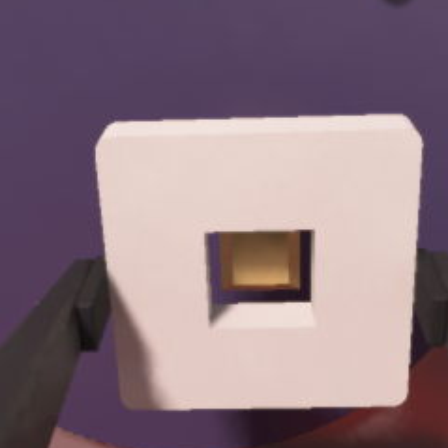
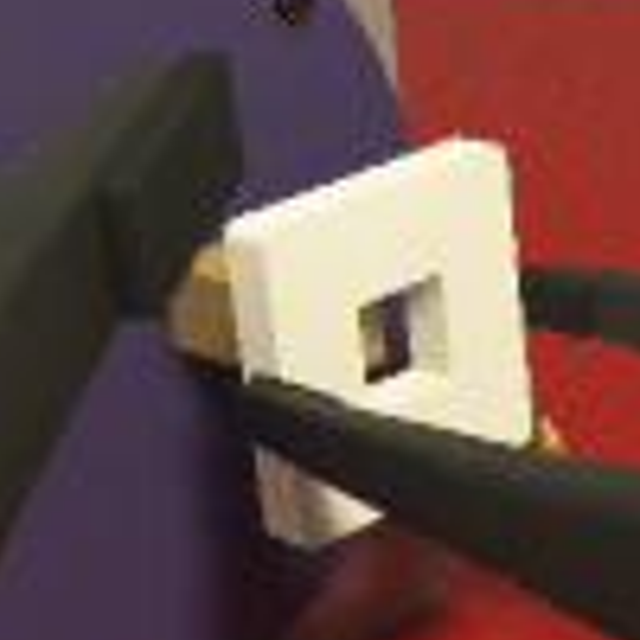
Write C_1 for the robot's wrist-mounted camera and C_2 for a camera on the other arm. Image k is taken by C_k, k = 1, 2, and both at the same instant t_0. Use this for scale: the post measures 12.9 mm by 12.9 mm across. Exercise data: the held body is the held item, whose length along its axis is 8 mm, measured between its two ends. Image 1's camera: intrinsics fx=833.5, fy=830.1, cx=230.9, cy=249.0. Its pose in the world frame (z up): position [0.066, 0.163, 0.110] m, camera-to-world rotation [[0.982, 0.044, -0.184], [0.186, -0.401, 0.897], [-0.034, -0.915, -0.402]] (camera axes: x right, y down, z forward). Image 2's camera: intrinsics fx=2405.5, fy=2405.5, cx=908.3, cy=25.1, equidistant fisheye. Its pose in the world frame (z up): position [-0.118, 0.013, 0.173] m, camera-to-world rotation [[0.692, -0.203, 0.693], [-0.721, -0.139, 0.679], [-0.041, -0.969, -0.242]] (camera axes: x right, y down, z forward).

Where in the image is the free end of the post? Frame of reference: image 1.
(260, 259)

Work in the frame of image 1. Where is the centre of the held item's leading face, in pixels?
(260, 258)

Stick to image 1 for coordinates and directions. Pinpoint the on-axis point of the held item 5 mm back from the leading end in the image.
(260, 271)

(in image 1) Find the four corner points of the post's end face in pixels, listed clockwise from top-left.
(231, 234), (287, 233), (288, 283), (233, 284)

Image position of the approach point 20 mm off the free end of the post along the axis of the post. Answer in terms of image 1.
(260, 319)

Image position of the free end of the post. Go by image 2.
(358, 337)

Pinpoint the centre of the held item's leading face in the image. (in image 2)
(365, 333)

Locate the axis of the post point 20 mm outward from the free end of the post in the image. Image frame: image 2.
(459, 366)

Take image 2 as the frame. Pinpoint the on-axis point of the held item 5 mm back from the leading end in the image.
(390, 339)

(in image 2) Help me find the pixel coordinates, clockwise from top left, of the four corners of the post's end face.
(331, 317), (377, 298), (384, 357), (338, 377)

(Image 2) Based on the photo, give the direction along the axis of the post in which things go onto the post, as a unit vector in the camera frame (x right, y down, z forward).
[-0.82, -0.11, 0.56]

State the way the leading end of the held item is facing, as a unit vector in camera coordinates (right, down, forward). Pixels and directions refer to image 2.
[-0.82, -0.10, 0.56]

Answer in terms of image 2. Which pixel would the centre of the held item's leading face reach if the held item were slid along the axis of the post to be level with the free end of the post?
(357, 330)

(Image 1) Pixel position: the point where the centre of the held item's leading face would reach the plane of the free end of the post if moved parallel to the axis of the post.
(260, 253)

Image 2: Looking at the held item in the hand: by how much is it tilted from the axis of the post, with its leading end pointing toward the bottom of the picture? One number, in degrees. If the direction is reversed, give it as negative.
0

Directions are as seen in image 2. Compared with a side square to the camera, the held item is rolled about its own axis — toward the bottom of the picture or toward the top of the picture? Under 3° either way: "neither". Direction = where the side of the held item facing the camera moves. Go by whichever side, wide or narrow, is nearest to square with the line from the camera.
down

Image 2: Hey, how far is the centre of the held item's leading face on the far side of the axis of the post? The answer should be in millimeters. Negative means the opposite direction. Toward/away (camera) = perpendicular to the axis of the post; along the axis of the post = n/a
-0.5

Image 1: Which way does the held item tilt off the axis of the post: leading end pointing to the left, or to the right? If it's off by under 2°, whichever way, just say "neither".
neither
